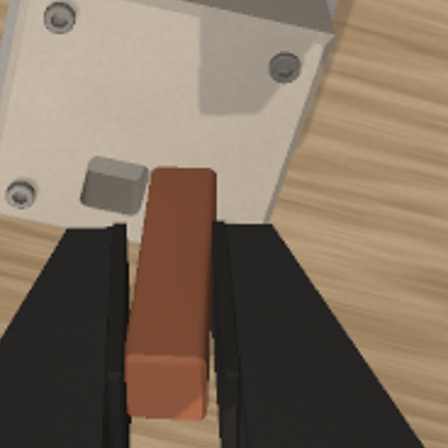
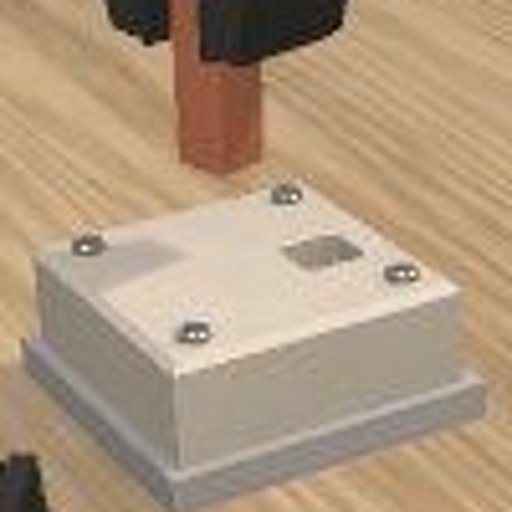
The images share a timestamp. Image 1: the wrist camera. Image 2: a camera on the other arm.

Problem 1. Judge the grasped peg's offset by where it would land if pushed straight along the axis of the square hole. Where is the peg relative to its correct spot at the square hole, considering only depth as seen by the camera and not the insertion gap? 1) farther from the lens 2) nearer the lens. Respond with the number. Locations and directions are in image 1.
2
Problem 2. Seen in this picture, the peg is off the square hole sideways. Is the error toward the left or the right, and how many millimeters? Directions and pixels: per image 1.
Toward the right, 9 mm
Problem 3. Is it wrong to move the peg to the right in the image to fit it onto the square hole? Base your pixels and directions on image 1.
Yes
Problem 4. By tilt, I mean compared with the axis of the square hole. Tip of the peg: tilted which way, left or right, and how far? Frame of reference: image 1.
3° to the right
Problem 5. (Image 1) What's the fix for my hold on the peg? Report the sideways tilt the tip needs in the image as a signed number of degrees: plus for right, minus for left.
-3°
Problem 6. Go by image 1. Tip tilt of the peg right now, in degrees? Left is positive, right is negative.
-3°
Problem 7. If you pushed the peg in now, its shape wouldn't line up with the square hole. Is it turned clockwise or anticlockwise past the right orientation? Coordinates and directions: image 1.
It's turned anticlockwise past it.
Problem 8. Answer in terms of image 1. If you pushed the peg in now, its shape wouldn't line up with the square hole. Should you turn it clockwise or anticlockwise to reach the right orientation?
Turn it clockwise.
